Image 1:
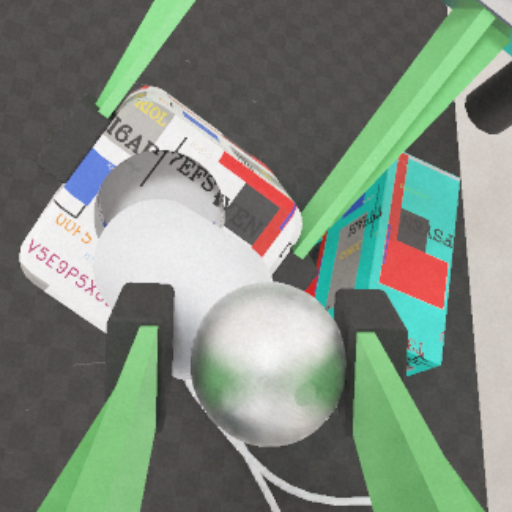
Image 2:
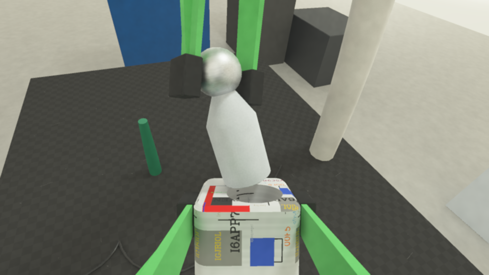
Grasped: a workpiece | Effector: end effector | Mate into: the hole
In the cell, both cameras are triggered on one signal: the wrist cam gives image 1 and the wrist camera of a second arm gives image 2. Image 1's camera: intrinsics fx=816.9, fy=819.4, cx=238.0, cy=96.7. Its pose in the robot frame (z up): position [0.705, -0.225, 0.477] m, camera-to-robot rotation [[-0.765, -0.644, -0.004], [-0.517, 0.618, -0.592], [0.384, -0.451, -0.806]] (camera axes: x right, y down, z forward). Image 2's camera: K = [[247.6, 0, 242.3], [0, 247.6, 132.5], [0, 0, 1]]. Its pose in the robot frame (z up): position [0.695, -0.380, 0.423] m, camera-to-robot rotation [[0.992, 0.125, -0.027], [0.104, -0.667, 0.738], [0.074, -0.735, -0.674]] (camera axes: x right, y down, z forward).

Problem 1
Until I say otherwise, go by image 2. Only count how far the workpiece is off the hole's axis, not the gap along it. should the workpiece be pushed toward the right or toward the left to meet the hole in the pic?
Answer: toward the right

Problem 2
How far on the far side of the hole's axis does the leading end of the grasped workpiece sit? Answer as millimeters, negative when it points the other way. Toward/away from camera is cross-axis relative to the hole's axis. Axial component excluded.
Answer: +6.9

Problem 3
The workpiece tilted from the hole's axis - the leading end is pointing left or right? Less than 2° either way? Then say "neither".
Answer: Right

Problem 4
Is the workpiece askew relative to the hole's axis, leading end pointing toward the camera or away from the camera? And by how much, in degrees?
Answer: Away, 12°
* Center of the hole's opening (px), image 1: (159, 214)
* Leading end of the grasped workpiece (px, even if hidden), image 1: (152, 258)
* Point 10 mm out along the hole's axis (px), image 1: (159, 225)
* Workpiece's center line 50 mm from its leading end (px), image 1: (252, 347)
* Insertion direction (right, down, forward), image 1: [-0.09, -0.08, 0.99]
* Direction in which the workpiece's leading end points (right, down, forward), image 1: [-0.40, -0.09, 0.91]
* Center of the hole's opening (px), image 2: (254, 192)
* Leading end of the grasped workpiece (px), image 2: (247, 175)
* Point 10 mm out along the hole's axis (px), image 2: (254, 173)
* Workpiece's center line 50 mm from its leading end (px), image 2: (220, 84)
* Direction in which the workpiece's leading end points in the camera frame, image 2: [0.26, 0.93, 0.27]
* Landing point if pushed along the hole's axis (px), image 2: (247, 188)
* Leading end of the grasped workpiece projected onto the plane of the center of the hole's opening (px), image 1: (153, 250)
